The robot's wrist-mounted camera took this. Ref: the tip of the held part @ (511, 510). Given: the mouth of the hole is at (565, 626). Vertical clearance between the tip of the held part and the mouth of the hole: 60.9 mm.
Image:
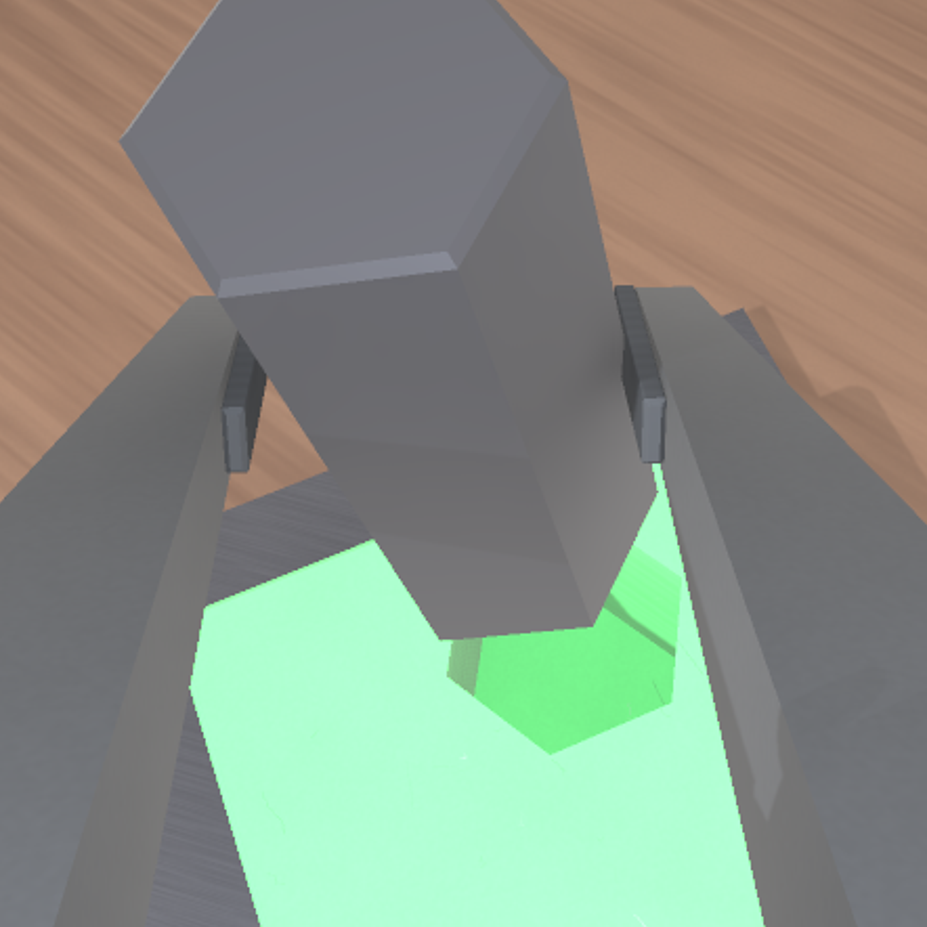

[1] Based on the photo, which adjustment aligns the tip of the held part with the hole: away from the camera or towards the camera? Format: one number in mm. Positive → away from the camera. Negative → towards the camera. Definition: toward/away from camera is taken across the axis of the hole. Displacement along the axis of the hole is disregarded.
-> 8.0
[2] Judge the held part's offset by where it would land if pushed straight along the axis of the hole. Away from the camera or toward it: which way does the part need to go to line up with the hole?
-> away
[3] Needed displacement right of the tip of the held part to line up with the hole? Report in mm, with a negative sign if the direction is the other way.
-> 5.3
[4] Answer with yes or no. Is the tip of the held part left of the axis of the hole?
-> Yes
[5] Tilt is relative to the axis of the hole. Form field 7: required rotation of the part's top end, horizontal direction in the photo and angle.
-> Right, 6°
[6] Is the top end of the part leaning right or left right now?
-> Left
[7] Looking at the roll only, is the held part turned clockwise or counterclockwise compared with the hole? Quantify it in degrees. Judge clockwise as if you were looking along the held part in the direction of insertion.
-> Clockwise, 20°
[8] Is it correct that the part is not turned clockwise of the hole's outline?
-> No
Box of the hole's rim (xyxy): [448, 513, 680, 748]
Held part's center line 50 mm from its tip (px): (422, 304)
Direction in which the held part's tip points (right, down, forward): [0.17, 0.52, 0.84]
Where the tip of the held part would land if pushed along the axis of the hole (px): (536, 682)
